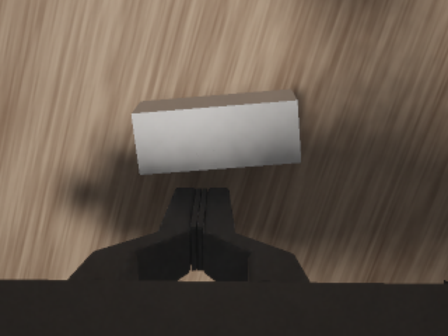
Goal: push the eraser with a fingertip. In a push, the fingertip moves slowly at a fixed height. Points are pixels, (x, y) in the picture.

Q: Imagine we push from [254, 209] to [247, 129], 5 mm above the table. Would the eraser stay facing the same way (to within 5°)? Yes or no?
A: No
